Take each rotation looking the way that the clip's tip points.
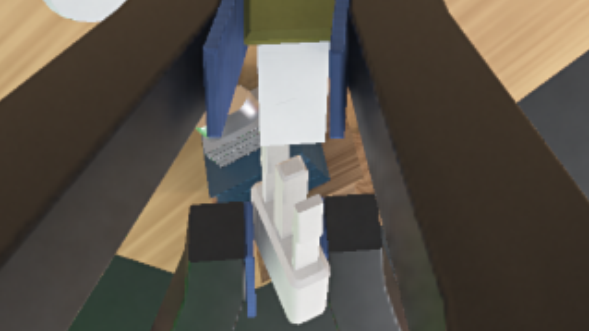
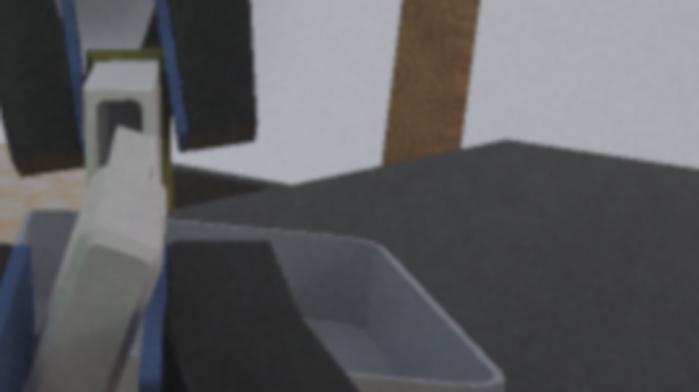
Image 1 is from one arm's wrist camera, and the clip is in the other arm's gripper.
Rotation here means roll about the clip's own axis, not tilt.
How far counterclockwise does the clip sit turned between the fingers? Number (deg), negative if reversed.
-21

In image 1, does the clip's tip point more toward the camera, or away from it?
toward
